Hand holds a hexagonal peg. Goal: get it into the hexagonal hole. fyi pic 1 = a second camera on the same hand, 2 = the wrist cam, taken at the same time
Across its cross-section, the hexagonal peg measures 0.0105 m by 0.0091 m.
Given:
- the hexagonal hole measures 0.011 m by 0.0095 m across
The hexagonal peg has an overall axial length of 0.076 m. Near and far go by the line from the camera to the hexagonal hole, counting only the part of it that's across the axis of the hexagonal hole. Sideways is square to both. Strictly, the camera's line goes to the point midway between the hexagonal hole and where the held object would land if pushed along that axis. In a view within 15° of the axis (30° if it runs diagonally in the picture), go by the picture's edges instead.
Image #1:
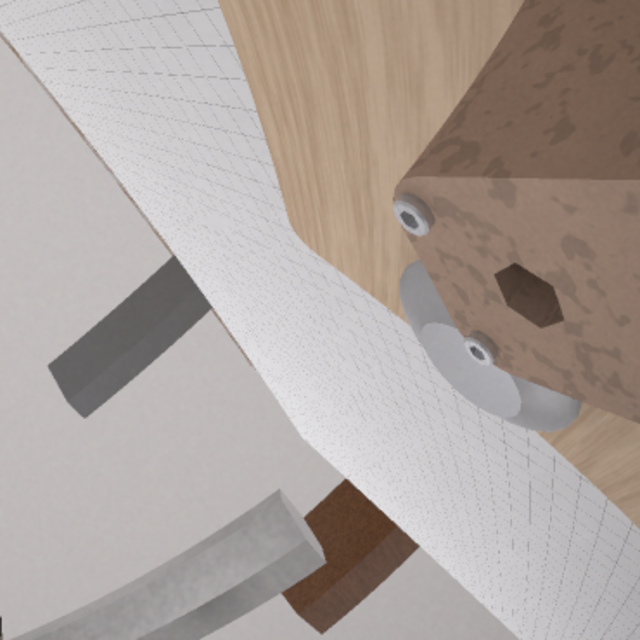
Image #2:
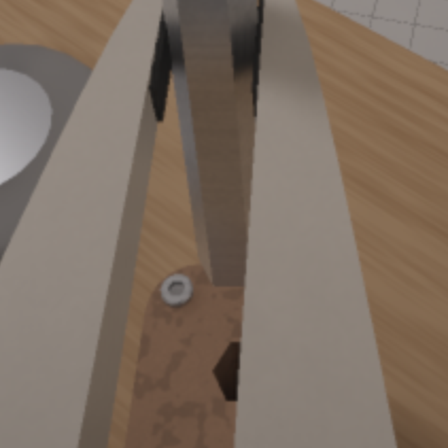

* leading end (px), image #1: (302, 524)
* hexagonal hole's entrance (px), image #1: (529, 296)
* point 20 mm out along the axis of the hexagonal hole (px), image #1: (425, 434)
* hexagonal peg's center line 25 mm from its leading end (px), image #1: (111, 636)
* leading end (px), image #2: (234, 258)
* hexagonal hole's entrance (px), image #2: (244, 371)
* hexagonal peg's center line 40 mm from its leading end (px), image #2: (213, 43)
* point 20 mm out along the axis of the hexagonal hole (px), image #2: (236, 323)
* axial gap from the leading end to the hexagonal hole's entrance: 36 mm
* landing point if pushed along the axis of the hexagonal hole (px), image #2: (249, 352)
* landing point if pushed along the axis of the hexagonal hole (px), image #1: (509, 288)

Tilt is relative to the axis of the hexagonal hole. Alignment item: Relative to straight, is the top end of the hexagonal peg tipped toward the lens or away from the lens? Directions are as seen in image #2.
The top end is tipped 9° away from the lens.

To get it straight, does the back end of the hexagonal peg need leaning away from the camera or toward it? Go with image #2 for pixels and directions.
Toward the camera

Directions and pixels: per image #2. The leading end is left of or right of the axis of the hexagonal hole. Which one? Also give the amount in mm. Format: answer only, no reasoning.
right, 1 mm

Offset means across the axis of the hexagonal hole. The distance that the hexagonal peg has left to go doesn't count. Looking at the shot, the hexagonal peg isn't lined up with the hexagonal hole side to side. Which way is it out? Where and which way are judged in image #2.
Right

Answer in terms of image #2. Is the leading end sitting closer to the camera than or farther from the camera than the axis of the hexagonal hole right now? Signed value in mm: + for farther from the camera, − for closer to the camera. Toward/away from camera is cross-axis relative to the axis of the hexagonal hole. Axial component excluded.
+3

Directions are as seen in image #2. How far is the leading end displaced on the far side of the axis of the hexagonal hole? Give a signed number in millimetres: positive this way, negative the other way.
+3

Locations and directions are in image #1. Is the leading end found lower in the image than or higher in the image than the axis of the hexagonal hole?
higher

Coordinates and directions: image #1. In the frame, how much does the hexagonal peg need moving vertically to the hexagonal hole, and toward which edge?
3 mm, toward the bottom edge
